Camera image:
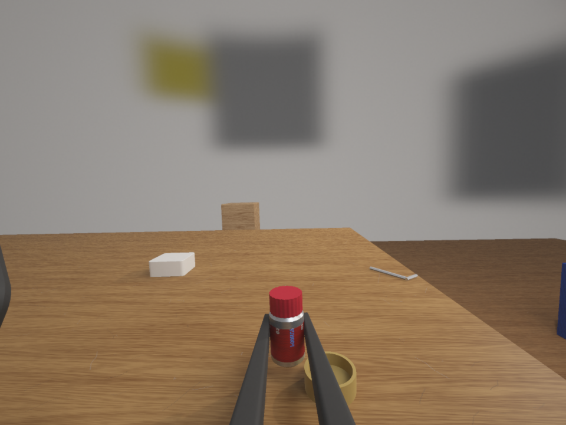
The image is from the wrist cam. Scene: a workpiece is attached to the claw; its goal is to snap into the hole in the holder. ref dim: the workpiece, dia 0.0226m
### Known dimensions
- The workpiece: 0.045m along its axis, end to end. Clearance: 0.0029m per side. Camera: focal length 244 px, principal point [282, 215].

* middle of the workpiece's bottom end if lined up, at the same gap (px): [329, 365]
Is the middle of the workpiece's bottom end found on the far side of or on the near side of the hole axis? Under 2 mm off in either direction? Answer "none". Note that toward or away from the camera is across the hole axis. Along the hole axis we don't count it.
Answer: far side
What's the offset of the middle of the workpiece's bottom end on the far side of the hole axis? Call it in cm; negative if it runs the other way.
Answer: 0.6
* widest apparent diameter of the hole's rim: 46 px
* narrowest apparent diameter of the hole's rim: 31 px
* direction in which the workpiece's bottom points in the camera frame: [0.04, 0.99, 0.11]
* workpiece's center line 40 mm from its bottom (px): [285, 300]
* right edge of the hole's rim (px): [352, 368]
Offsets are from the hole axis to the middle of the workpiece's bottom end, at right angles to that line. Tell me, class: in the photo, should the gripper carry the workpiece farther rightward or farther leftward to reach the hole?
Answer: It should carry it farther rightward.
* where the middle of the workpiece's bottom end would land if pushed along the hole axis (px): [288, 360]
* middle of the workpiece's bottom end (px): [287, 357]
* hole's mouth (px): [329, 367]
